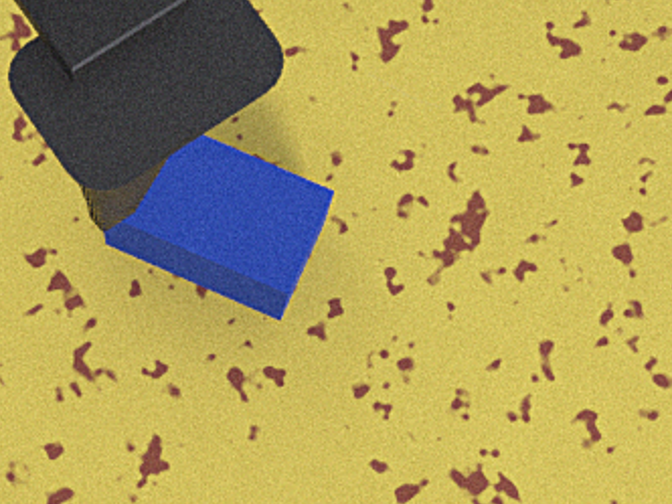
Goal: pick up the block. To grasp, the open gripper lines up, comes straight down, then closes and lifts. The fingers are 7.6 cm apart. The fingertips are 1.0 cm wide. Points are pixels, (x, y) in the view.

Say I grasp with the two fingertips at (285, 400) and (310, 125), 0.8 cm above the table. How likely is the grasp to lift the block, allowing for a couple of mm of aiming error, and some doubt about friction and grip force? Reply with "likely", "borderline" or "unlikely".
borderline
